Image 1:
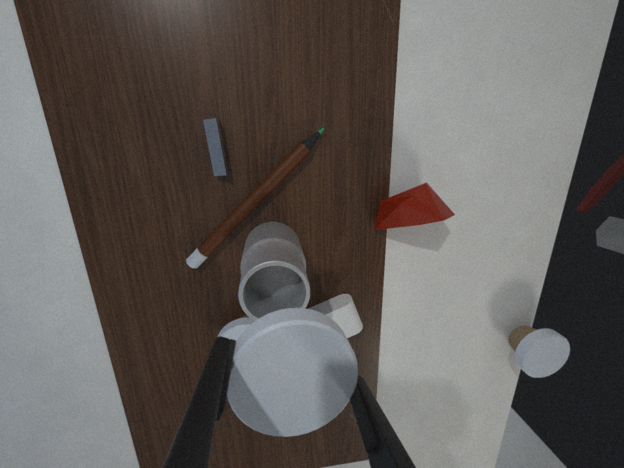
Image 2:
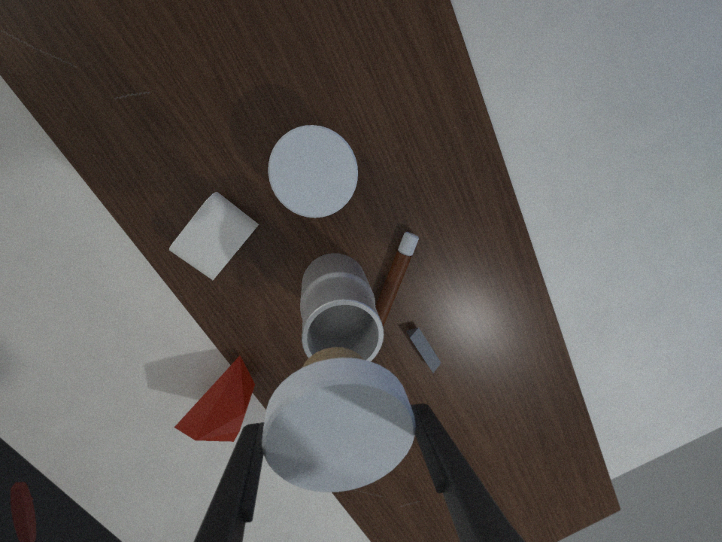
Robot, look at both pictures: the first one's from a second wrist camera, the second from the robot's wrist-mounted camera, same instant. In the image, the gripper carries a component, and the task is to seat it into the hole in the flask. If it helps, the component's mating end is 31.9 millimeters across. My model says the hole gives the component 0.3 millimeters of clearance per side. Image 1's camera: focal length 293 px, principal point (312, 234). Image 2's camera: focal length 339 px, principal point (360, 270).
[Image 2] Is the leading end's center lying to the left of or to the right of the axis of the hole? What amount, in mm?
5.5 mm left

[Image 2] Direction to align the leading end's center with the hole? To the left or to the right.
right

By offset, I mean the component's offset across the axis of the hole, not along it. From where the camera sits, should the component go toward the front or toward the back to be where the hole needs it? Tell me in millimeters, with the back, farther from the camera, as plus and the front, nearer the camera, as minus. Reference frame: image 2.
+2.1 mm

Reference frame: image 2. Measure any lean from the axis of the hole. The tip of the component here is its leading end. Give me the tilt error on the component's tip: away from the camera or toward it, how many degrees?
Toward the camera, 5°

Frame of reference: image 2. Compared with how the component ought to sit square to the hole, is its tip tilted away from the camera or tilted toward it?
Toward it
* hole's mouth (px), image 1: (275, 294)
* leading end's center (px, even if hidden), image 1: (287, 336)
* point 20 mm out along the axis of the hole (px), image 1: (275, 316)
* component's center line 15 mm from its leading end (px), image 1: (290, 357)
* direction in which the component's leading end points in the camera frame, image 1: [-0.17, -0.21, 0.96]
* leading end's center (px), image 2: (334, 375)
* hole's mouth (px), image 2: (343, 337)
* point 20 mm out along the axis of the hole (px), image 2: (347, 362)
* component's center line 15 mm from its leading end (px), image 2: (337, 406)
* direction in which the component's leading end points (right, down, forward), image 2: [-0.14, -0.39, 0.91]
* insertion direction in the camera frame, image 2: [-0.13, -0.31, 0.94]
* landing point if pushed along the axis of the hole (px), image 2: (330, 335)
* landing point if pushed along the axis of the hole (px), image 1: (283, 300)

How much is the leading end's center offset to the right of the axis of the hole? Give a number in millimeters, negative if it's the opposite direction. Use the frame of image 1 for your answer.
4.3

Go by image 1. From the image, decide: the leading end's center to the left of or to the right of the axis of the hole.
right

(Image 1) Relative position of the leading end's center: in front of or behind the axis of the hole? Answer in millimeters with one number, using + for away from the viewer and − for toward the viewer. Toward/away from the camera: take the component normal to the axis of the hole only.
4.1

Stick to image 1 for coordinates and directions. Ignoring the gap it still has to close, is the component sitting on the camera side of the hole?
No
